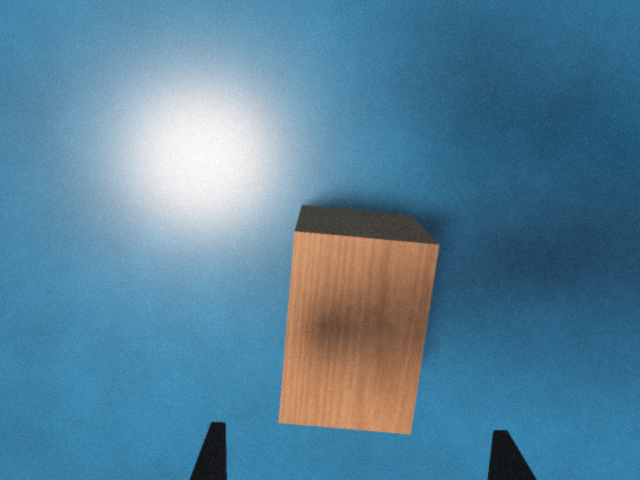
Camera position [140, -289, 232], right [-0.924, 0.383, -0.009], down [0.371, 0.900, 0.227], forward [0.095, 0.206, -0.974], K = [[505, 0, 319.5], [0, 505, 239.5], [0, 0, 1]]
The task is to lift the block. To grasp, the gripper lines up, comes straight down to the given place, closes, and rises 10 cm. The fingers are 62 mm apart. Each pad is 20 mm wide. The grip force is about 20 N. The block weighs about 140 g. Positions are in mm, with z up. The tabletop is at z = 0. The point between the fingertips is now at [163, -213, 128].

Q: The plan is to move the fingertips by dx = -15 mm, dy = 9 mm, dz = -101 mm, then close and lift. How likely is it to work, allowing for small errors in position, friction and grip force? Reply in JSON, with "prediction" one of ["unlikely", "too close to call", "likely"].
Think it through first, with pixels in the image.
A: Open fingertips: [312, 314] and [455, 318]
Their height above the table: 27 mm
Way in: a finger hits the block at [309, 320].
Answer: {"prediction": "unlikely"}

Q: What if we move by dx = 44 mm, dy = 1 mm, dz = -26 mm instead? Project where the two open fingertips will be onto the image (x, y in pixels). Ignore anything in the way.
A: [109, 454] and [319, 460]

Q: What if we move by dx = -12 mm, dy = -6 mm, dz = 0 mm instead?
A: [264, 420] and [530, 428]

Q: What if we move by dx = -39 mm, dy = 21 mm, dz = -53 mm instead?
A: [385, 370] and [568, 375]

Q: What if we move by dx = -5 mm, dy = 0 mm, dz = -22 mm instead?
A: [256, 402] and [479, 408]

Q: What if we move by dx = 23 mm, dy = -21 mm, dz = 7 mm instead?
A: [83, 435] and [365, 443]

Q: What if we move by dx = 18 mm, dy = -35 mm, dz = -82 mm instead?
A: [187, 262] and [348, 266]
